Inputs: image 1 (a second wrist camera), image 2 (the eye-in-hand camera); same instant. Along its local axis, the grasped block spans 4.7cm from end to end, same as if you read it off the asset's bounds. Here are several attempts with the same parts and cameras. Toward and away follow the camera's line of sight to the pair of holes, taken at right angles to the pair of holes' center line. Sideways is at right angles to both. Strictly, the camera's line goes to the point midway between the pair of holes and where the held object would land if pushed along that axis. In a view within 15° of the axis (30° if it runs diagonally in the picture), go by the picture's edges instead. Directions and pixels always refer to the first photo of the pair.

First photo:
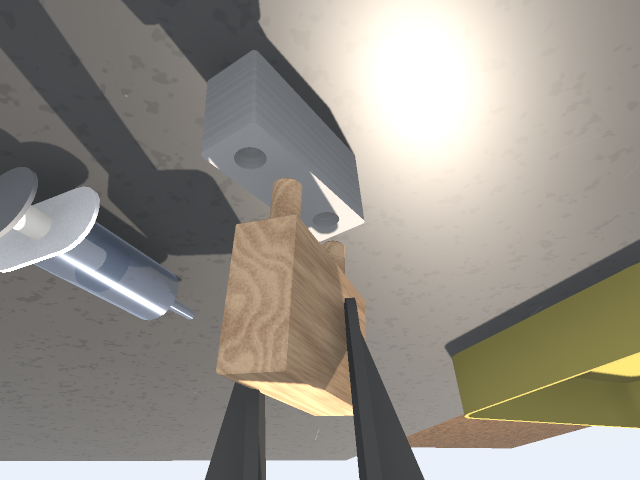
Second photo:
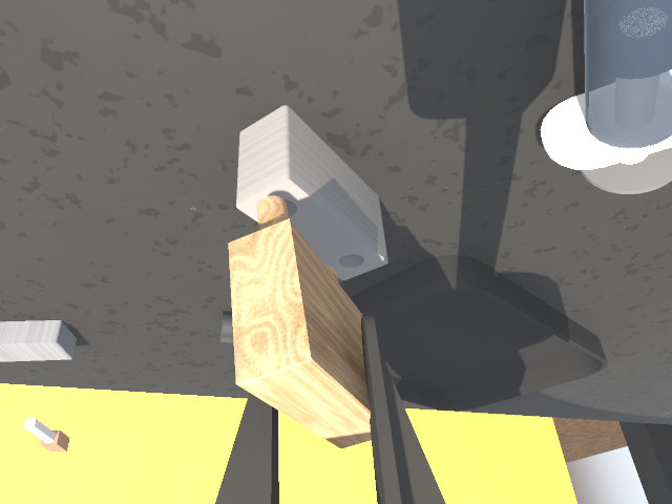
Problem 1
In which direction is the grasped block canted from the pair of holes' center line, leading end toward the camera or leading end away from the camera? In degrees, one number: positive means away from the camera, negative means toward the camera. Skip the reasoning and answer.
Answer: -5
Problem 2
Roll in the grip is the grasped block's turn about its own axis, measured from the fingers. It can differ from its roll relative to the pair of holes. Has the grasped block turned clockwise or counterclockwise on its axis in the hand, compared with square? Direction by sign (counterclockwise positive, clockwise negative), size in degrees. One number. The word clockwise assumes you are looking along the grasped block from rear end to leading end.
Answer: +21
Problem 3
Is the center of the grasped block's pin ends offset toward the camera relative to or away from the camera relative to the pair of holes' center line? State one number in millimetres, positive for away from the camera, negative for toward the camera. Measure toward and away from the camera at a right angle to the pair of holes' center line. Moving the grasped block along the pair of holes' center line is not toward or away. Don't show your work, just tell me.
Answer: +5.7
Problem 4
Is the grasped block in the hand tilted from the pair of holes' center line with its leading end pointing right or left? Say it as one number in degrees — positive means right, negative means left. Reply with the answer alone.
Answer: +6

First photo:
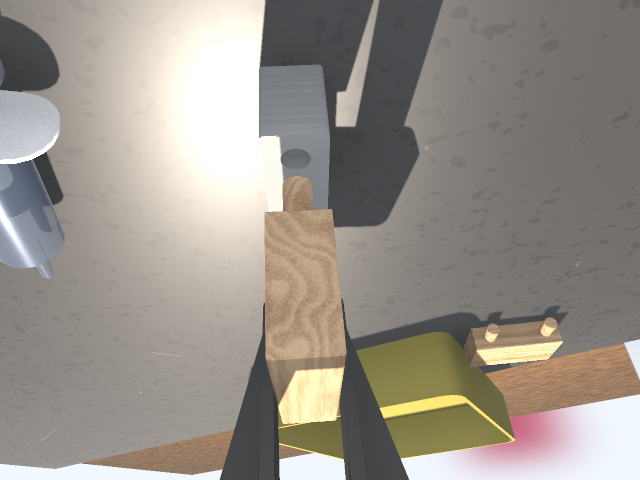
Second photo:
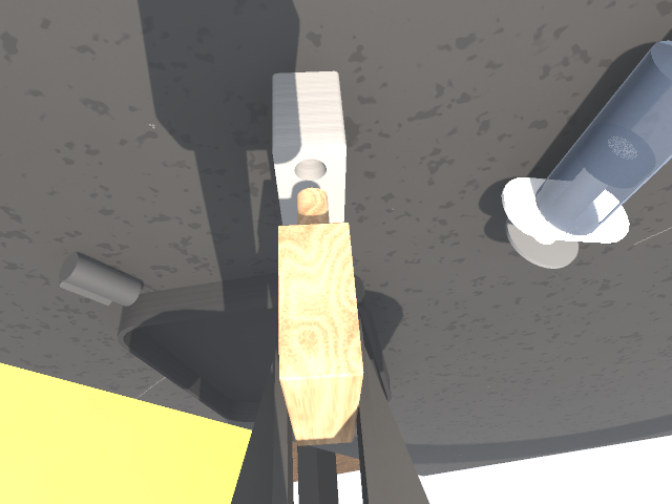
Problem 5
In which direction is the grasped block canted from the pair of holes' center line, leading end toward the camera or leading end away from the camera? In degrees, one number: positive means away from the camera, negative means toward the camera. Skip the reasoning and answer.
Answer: 0
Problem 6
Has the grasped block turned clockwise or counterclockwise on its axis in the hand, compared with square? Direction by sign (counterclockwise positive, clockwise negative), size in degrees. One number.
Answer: 0
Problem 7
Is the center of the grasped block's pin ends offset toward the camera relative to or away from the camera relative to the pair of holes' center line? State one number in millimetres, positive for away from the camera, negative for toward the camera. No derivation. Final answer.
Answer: 0.0
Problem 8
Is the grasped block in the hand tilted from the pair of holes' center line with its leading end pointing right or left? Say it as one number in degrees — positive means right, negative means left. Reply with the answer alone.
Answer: 0

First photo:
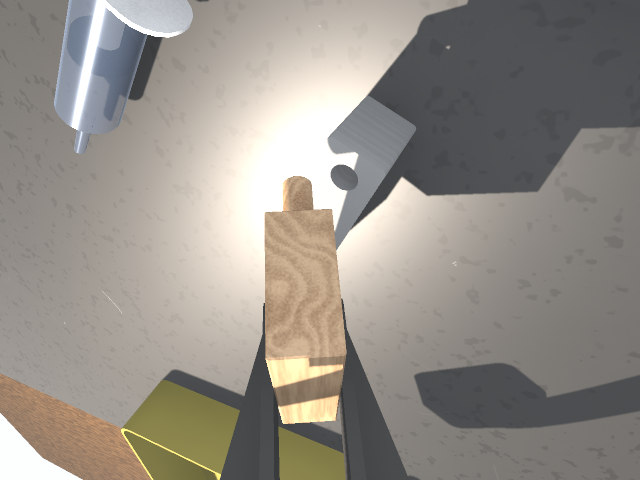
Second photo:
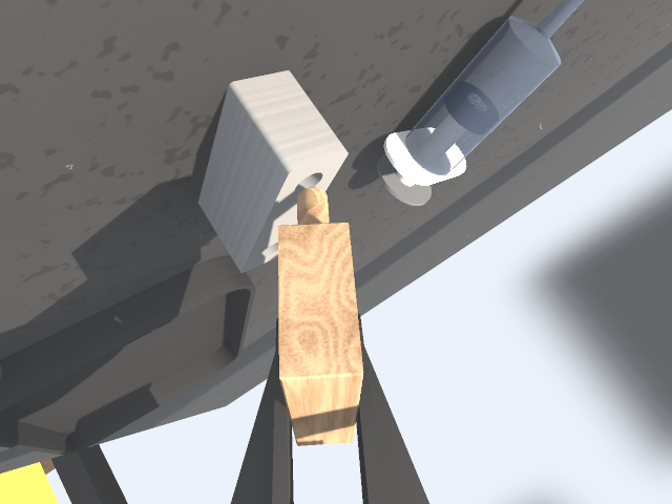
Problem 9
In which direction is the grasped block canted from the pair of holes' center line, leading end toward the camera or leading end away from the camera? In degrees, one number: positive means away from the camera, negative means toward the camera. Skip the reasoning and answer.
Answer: -1
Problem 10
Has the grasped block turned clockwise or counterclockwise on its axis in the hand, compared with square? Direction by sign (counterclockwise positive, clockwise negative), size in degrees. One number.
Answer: 0
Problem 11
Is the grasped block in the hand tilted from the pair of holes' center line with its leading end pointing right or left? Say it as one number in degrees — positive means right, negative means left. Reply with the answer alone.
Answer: -33
